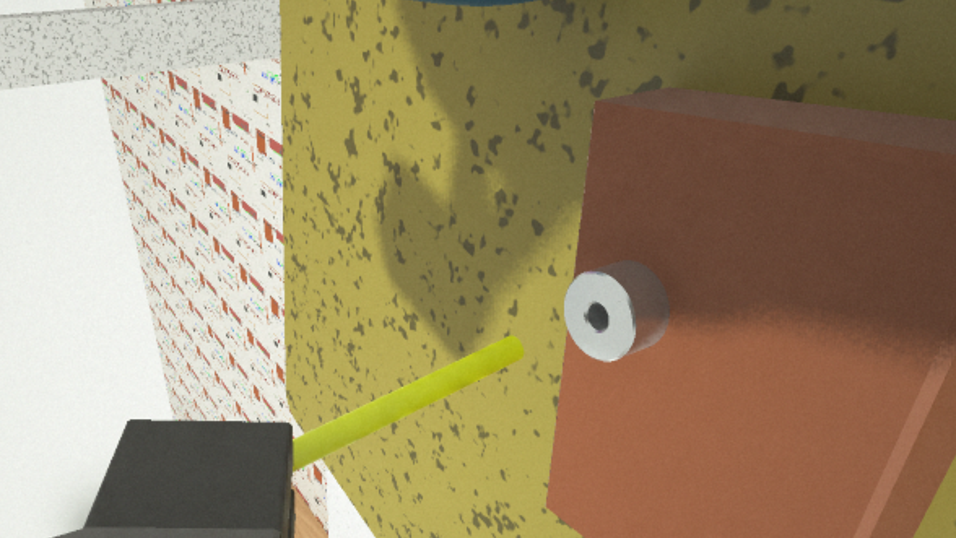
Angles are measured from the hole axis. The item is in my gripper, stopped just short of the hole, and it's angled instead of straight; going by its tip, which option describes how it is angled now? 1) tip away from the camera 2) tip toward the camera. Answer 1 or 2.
2
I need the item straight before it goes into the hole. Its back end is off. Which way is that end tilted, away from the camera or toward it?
Away from the camera.
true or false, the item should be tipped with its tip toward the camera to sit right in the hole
false
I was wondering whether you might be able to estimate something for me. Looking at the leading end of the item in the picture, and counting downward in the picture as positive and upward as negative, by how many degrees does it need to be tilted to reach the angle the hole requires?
+5°
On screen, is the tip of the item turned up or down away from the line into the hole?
up
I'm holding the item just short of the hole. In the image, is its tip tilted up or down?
Up
